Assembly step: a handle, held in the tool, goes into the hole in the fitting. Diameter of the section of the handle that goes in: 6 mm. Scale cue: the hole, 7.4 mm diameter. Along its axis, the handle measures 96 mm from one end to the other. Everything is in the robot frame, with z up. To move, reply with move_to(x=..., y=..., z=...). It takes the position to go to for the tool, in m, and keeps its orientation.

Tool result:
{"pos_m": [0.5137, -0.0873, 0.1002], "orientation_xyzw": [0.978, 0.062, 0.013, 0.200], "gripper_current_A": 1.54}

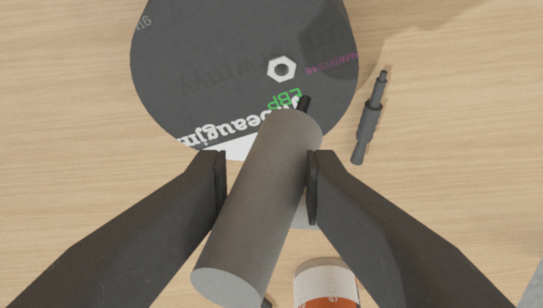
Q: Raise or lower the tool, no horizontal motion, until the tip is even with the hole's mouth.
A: move_to(x=0.5137, y=-0.0873, z=0.0771)
